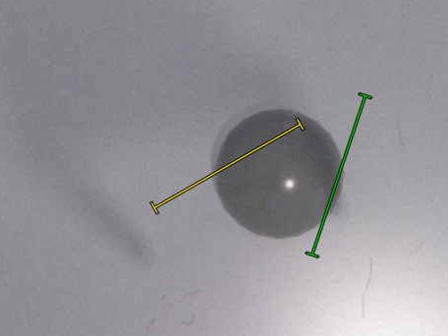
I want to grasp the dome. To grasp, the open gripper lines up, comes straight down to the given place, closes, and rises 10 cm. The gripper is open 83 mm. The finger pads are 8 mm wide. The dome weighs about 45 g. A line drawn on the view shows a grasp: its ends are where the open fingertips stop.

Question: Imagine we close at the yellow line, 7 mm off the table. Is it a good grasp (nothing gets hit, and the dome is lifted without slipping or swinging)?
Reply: No.
